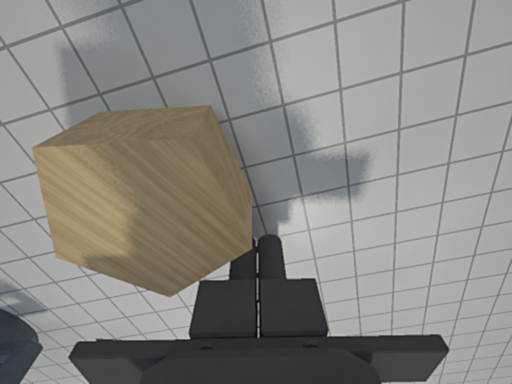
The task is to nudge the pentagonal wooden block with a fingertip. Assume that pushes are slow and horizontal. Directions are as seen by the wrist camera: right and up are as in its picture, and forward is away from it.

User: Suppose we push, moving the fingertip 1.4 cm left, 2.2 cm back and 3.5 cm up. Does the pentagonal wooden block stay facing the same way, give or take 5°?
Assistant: No

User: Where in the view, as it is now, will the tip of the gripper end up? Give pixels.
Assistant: [228, 183]

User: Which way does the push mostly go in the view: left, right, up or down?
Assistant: up

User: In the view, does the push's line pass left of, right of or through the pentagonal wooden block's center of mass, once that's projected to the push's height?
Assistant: Right of it
